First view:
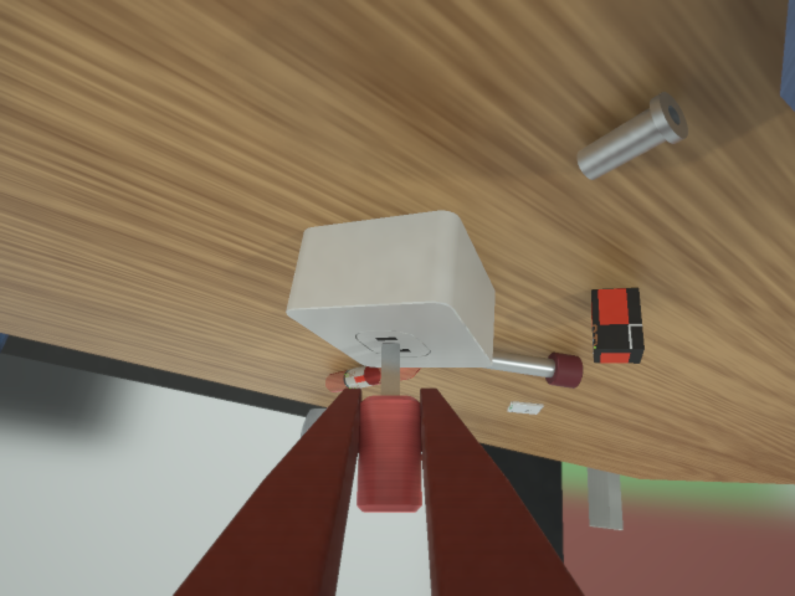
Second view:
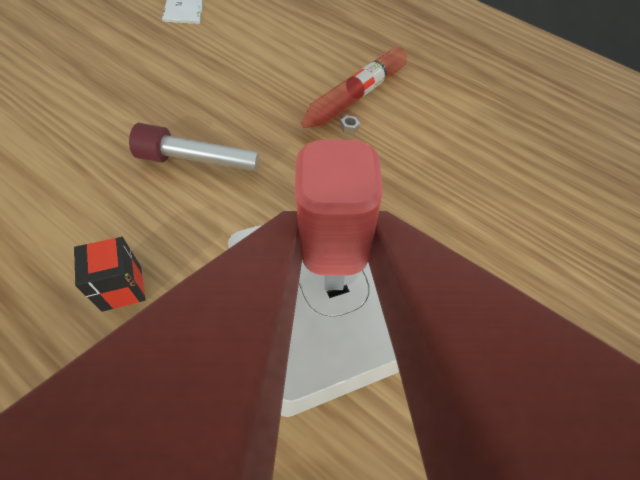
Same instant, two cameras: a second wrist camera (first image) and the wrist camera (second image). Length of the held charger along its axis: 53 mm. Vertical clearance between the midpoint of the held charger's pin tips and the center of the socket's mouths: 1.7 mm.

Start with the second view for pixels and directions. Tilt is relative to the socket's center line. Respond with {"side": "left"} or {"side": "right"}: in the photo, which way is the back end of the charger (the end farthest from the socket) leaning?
{"side": "left"}
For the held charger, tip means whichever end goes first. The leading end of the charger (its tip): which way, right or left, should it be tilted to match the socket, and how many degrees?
Left, 6°
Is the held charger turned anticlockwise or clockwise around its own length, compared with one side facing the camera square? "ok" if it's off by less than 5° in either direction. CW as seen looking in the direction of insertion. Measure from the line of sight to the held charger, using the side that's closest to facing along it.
ok
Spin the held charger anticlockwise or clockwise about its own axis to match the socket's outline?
anticlockwise
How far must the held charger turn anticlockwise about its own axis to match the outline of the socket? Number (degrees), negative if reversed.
22
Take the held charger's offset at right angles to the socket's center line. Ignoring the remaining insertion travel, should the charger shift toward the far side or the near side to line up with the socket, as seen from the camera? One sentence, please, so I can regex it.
It should shift toward the near side.
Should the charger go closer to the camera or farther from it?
Closer
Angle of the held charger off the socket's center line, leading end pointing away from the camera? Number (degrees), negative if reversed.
3
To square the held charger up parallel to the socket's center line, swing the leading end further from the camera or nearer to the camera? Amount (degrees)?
3° nearer
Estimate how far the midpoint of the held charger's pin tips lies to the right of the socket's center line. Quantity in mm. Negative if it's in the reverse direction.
0.4
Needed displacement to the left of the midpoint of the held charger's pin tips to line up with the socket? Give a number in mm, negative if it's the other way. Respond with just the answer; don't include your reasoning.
0.4
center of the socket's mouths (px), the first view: (393, 344)
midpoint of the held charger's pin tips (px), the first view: (391, 349)
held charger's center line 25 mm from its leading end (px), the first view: (390, 420)
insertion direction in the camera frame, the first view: [0.11, -0.91, 0.39]
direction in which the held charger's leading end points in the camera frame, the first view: [0.00, -0.91, 0.42]
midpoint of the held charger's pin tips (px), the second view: (333, 271)
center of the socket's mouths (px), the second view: (331, 275)
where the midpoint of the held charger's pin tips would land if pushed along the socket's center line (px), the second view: (332, 273)
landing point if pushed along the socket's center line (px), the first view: (391, 345)
